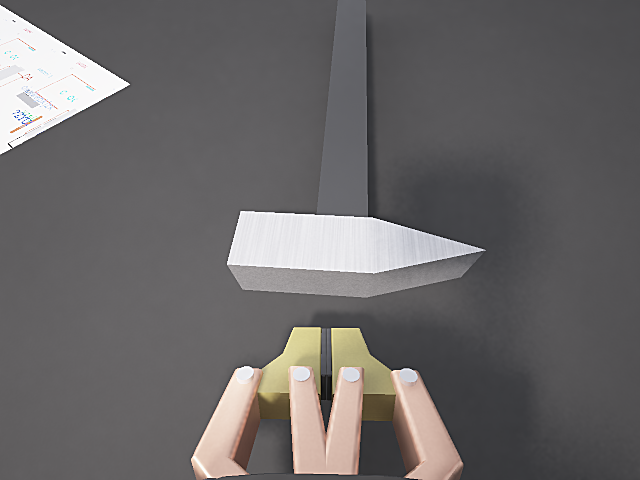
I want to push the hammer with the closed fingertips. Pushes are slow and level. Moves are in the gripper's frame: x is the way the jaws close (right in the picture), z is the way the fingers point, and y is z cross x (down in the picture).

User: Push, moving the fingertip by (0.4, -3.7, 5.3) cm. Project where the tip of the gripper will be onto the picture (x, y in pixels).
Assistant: (335, 193)

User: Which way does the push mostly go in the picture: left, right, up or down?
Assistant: up

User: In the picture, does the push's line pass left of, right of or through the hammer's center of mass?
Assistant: Through it

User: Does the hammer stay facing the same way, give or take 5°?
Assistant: Yes
